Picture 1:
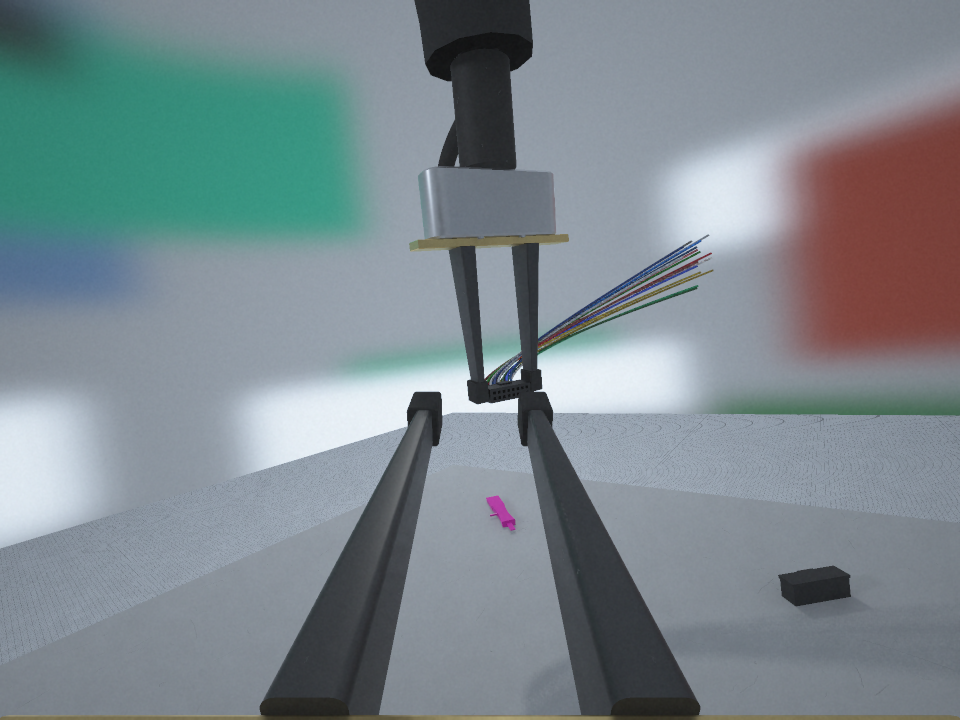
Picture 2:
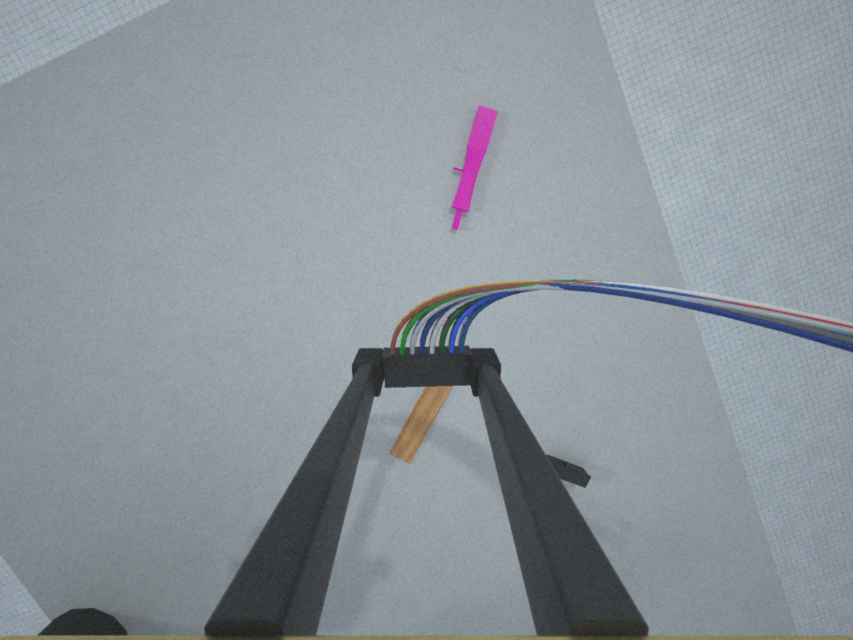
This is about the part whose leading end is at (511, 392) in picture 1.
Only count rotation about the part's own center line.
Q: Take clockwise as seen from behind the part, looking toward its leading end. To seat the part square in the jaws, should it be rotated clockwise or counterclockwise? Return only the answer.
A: Clockwise

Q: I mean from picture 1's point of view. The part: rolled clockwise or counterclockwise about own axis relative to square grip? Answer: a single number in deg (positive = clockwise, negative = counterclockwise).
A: +2.0

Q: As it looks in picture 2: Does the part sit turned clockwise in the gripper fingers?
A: No

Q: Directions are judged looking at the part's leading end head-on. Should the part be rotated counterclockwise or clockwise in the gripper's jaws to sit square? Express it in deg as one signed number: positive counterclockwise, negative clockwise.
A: +2.0
